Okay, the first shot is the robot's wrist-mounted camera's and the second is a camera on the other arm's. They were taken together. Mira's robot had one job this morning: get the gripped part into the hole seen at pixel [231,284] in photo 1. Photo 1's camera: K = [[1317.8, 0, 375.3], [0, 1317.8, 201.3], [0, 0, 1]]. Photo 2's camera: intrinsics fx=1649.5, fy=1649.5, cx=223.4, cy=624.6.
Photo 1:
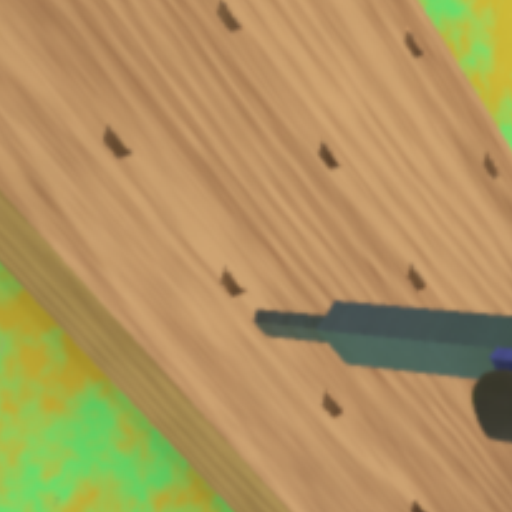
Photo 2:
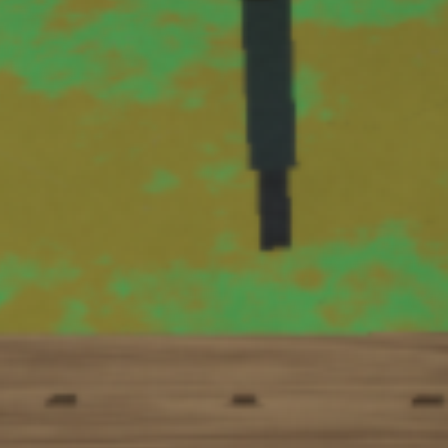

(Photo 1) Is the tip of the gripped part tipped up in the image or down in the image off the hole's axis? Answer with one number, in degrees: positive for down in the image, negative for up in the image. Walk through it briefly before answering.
Tip at [262, 324]
30 mm back along its center line: [433, 341]
If it were straight, that would be at [430, 339]
The difference has a component of 1.9 px down in the image
At about 8.83 px/mm, that's 1.9 / 8.83 = 0.2 mm
Its back end leans asin(0.2 / 30) = 0° that way
Final answer: 0
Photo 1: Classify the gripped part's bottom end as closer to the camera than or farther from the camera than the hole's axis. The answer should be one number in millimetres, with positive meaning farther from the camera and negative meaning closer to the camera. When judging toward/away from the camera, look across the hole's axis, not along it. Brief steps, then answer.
Photo 1: tip at [262, 324], hole at [231, 284]
Photo 2: tip at [276, 246], hole at [244, 399]
Let g be the gap along the axis, d the offset away from photo 1's camera, and s the offset downward in photo 1
s ≈ 5.2 mm
In photo 1 it looks 4.3 mm out along the axis: 0.62 g + 0.79 d - 0.02 s = 4.3
In photo 2 it looks 22.4 mm out along the axis: 0.77 g - 0.37 d + 0.52 s = 22.4
Solving: g = 20.5 mm, d = -10.5 mm
Final answer: -10.5
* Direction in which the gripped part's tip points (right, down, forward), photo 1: [-0.71, 0.00, 0.70]
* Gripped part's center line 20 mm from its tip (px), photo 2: [270, 126]
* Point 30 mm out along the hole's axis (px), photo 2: [237, 233]
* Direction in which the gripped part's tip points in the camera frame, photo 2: [0.06, 0.68, 0.74]
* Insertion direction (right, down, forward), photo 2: [0.04, 0.68, 0.73]
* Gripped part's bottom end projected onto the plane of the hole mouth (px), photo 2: [278, 356]
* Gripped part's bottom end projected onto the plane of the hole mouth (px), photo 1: [169, 316]
